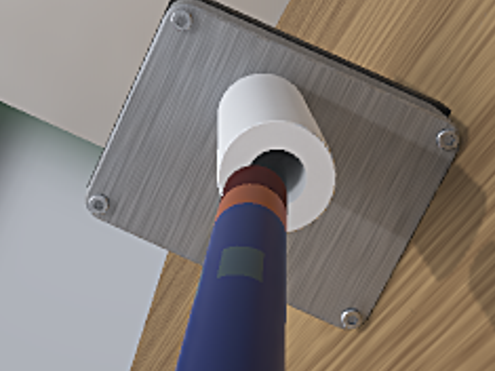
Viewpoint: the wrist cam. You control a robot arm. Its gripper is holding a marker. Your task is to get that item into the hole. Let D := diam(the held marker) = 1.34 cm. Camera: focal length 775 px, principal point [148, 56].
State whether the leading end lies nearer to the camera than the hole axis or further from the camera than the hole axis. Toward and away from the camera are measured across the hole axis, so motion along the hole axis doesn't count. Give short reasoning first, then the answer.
Leading end at [255, 194], hole at [276, 178]
Gap along the axis ≈ 20.0 mm
Pushed straight in, it lands at [251, 166]
Its miss has a component of 15.9 px nearer to the camera
Scale that way ≈ 4.1 px/mm
Offset = 15.9 / 4.1 = 3.9 mm
So: nearer

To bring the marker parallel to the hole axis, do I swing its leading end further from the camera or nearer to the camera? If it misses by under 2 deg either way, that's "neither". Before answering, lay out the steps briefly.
If it were straight, the marker would be seen about 20° from end-on
It's seen about 19° from end-on
Its tail end leans 20 - 19 = 1° nearer to the camera, so its leading end points further from the camera
So: neither
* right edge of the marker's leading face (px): [282, 191]
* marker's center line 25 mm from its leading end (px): [248, 239]
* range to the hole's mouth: 18.7 cm
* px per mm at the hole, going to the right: 4.3
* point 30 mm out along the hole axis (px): [287, 226]
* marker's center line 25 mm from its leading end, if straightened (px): [261, 242]
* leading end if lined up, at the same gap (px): [283, 208]
